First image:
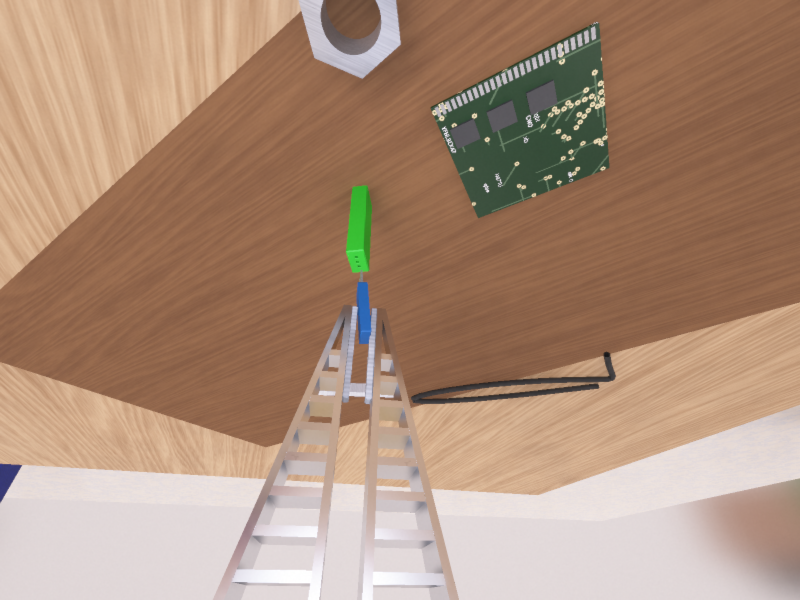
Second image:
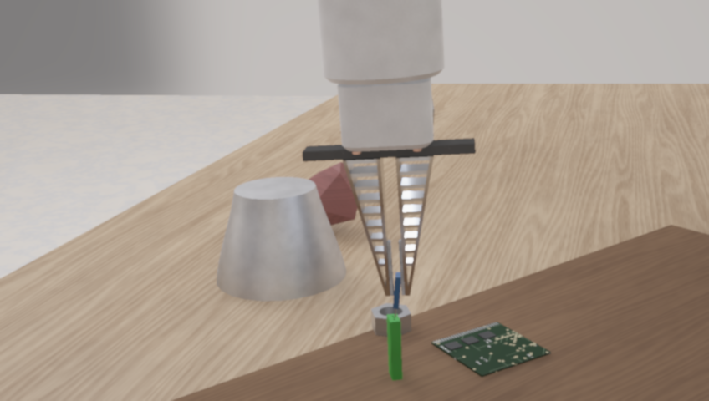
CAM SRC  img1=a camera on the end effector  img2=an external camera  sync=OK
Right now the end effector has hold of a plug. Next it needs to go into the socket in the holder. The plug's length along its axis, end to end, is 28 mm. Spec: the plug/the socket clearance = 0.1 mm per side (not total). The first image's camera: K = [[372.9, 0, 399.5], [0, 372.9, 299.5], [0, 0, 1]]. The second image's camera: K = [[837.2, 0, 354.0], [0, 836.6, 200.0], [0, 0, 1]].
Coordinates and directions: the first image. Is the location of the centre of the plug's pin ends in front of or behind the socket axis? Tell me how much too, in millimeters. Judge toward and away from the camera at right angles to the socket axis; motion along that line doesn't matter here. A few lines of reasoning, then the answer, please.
The first image: tip at [360, 275], socket at [357, 262]
The second image: tip at [395, 315], socket at [393, 317]
Let g be the gap along the axis, d the offset away from the first image's camera, and s the offset to the right in the first image
s ≈ 1.4 mm
In the first image it looks 4.8 mm out along the axis: 0.72 g + 0.7 d = 4.8
In the second image it looks 1.2 mm out along the axis: 0.91 g - 0.42 d - 0.03 s = 1.2
Solving: g = 3.1 mm, d = 3.7 mm
Answer: Behind, 3.7 mm
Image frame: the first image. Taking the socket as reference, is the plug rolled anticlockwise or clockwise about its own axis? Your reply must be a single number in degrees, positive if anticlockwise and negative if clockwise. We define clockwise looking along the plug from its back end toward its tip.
-15
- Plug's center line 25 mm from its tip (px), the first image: [364, 331]
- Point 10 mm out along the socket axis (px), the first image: [356, 282]
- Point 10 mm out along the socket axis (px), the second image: [393, 302]
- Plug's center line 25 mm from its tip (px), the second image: [398, 278]
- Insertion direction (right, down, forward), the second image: [0.05, 0.96, 0.29]
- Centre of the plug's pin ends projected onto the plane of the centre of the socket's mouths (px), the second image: [395, 320]
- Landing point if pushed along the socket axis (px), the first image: [361, 269]
